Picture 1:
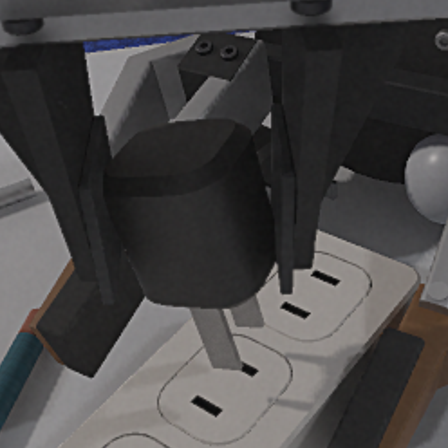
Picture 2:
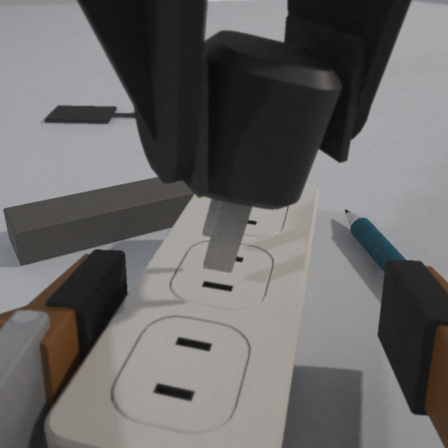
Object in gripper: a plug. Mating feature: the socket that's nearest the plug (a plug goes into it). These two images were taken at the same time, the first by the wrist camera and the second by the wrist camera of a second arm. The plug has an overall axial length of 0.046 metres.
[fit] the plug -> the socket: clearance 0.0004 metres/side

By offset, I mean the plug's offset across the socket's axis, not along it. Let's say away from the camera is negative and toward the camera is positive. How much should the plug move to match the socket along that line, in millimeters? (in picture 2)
-4.9 mm
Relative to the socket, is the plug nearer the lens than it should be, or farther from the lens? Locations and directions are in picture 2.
Nearer
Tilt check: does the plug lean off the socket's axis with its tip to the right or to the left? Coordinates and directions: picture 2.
Left
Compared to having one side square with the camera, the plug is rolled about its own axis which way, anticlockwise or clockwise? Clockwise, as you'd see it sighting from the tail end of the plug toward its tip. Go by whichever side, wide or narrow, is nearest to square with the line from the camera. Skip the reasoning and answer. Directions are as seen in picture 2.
Anticlockwise
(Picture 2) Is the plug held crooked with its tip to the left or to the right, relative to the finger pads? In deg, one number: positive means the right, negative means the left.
-13
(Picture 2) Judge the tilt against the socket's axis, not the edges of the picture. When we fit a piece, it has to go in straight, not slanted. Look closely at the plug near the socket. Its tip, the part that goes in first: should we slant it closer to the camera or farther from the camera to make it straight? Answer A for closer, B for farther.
A
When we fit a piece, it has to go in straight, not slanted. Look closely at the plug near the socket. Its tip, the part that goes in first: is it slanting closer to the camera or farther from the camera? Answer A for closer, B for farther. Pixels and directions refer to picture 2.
B
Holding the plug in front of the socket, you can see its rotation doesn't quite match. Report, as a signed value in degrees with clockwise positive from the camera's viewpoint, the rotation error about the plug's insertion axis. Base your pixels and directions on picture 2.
-16 degrees
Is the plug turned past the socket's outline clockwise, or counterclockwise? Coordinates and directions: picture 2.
counterclockwise
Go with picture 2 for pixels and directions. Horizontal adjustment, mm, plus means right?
2.0 mm
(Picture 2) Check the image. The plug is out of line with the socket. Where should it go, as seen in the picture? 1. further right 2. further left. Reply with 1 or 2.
1
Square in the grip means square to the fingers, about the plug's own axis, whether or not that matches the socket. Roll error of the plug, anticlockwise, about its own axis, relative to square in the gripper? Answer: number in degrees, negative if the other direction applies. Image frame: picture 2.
-25
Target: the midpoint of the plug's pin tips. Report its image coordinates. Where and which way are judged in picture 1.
(239, 346)
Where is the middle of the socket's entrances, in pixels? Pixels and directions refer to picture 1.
(225, 386)
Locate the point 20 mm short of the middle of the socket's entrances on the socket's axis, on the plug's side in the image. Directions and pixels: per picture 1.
(214, 322)
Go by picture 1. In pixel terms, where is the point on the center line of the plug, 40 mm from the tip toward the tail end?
(180, 177)
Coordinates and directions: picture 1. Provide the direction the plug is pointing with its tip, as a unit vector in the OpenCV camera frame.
[0.28, 0.71, 0.65]
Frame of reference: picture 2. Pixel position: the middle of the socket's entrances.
(223, 271)
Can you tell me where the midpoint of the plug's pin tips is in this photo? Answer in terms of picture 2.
(215, 252)
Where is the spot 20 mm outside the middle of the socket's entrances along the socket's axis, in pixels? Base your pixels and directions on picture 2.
(226, 198)
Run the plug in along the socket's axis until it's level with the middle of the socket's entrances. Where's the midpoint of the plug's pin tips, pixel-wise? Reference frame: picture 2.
(214, 282)
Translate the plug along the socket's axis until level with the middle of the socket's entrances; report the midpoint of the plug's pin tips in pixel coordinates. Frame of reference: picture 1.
(243, 372)
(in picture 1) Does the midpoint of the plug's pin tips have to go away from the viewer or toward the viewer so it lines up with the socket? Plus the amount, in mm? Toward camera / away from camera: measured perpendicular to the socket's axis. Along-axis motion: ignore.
Toward, 3.1 mm
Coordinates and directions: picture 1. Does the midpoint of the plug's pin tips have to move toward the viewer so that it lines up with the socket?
Yes
